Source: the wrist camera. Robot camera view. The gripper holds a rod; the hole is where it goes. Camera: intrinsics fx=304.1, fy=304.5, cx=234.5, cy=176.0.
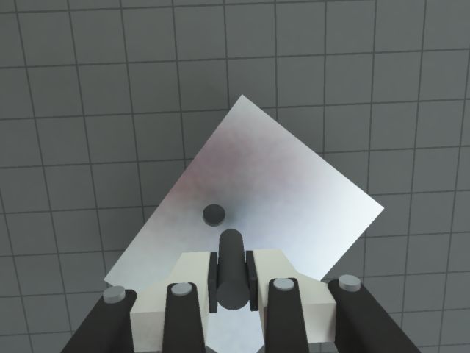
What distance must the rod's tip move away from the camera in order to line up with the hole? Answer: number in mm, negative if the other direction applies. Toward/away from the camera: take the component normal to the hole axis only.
-5.9
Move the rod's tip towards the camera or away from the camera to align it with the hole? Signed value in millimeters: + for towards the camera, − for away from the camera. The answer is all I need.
5.9
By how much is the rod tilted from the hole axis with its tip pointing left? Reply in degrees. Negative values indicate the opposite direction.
0
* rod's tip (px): (231, 239)
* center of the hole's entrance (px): (214, 215)
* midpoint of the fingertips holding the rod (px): (232, 265)
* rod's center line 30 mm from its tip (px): (232, 283)
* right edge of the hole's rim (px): (225, 215)
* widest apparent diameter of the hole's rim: 24 px
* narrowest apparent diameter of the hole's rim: 22 px
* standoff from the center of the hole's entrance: 10.3 mm
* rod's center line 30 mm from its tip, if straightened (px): (232, 283)
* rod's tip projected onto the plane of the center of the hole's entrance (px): (230, 229)
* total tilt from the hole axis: 0°
